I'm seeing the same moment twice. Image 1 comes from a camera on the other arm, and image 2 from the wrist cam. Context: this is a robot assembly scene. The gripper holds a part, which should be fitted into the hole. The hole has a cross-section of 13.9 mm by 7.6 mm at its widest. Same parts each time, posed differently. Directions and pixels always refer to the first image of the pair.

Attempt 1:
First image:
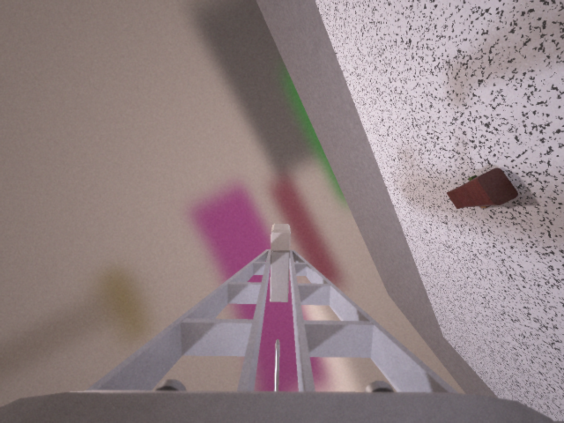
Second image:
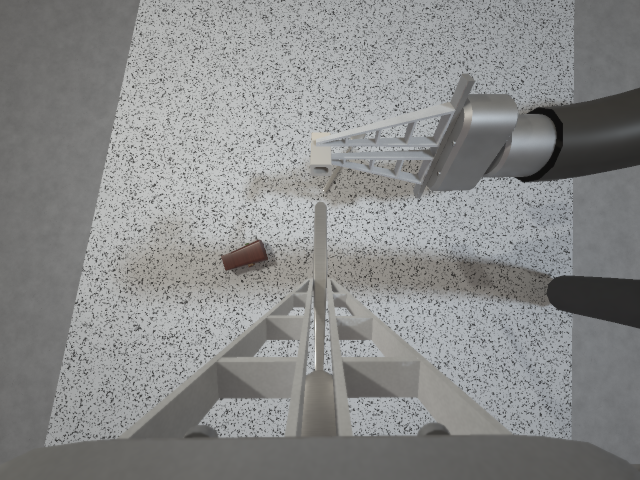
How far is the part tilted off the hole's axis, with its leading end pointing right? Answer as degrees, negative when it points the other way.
0.0

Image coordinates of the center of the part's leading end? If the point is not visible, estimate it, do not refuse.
(277, 341)

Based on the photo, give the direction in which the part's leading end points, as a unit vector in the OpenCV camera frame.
[0.03, -0.98, -0.18]

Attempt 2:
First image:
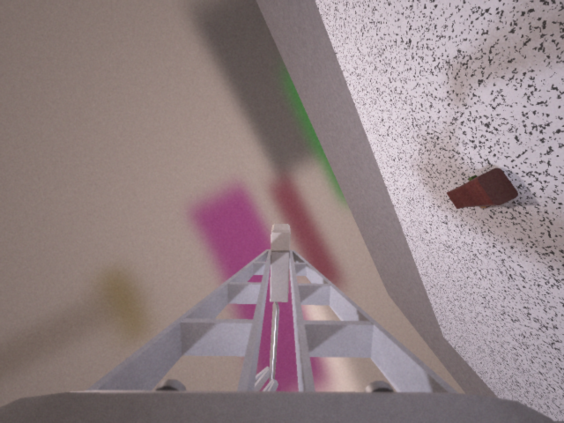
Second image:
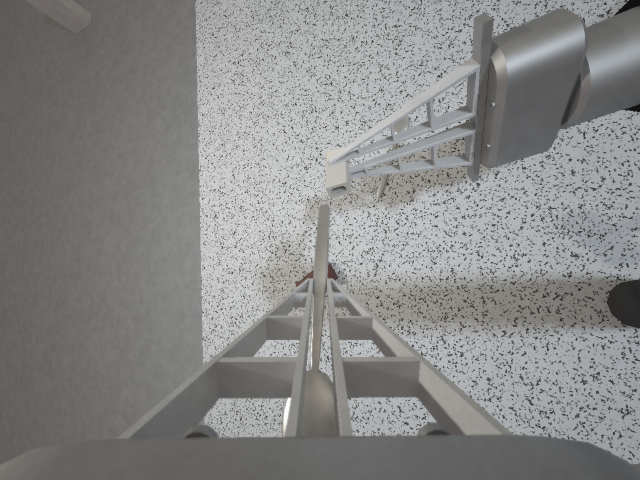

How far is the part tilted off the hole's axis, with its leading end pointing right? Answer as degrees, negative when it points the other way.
1.7

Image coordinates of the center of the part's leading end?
(276, 302)

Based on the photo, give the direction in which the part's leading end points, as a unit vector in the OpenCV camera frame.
[0.06, -0.98, -0.20]

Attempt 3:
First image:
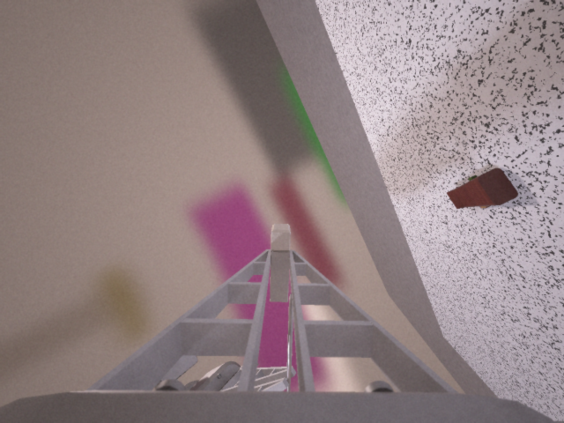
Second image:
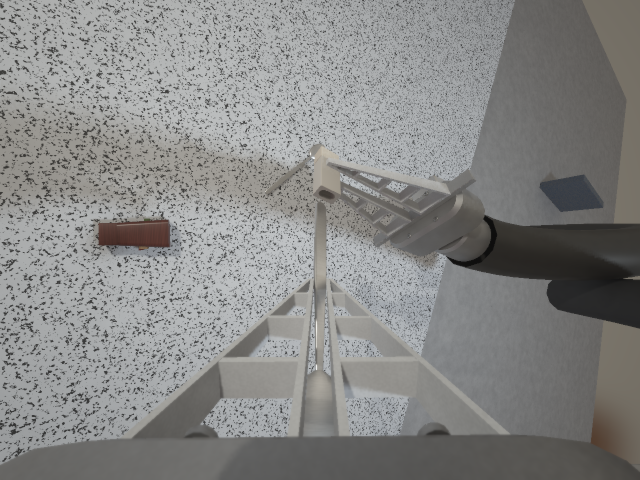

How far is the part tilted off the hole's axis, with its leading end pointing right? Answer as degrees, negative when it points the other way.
-0.3

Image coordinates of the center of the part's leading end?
(291, 295)

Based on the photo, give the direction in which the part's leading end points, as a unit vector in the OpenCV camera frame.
[0.03, -0.98, -0.18]

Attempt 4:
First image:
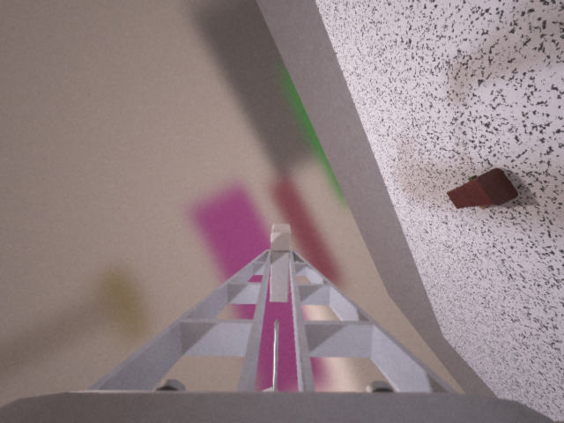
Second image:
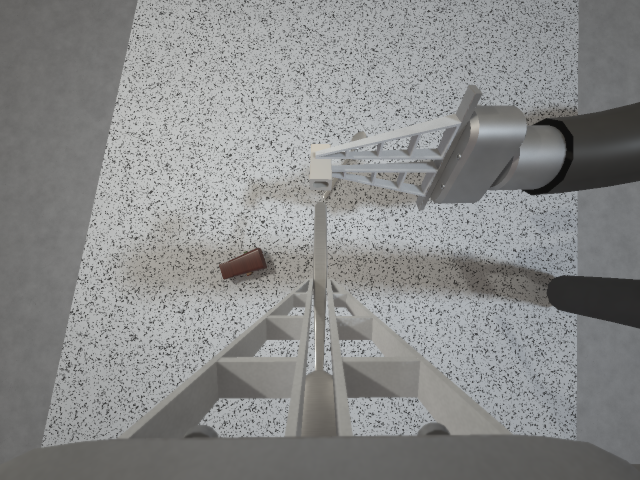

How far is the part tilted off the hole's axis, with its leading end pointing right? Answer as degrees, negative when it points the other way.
0.0

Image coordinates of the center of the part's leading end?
(276, 321)

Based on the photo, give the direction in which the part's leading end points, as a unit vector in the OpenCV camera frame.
[0.03, -0.98, -0.18]
